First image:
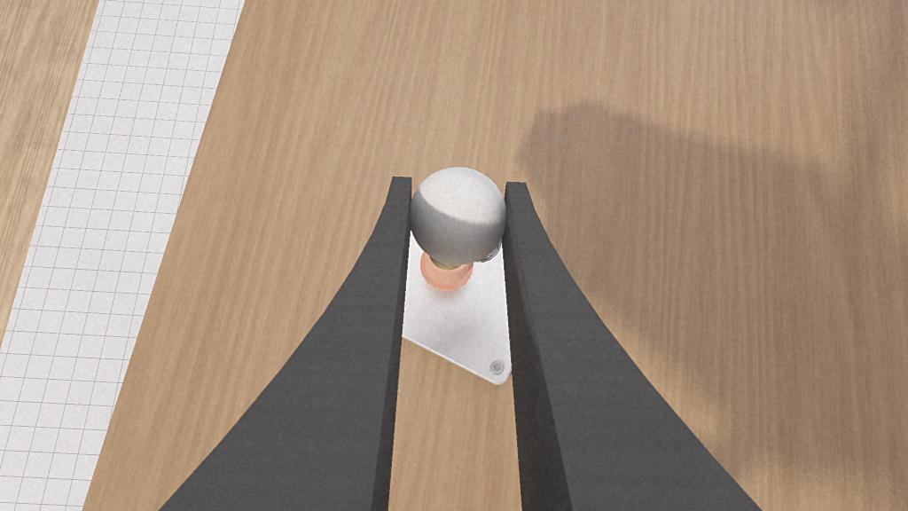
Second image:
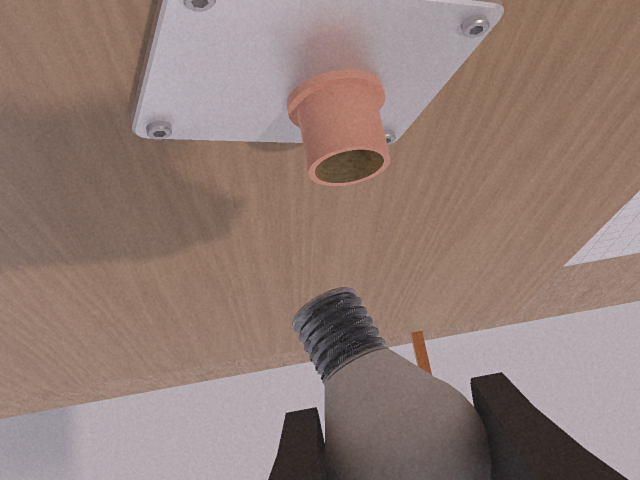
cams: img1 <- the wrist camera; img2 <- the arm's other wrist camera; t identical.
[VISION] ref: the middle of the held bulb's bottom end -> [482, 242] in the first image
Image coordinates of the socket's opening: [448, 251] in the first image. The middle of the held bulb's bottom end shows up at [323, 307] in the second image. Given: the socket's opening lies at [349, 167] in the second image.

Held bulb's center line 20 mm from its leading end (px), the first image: [467, 226]
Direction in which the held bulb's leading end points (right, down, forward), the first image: [0.27, 0.23, 0.94]
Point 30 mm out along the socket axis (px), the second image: [377, 301]
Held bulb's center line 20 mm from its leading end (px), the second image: [375, 399]
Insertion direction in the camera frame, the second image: [-0.17, -0.92, 0.36]
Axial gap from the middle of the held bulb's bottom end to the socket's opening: 31.3 mm
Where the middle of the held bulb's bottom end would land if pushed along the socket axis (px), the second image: [297, 160]
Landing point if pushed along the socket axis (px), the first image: [474, 271]
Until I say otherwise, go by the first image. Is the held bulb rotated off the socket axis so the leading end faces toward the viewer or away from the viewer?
Away
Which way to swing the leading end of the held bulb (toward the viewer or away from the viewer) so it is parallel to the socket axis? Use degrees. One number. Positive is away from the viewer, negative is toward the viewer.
-8.8
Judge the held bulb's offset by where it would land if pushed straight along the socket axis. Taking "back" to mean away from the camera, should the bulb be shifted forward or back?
back
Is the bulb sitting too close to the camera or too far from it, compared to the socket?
Too close
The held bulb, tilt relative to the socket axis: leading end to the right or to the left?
Right
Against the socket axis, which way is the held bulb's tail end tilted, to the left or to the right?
Left
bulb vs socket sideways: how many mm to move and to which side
11.4 mm, left
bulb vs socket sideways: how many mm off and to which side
11.4 mm, right
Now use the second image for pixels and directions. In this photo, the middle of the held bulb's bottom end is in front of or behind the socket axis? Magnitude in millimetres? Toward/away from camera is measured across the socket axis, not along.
In front, 7.6 mm
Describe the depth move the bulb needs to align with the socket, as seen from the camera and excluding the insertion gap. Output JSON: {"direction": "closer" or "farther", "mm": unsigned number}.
{"direction": "farther", "mm": 7.6}
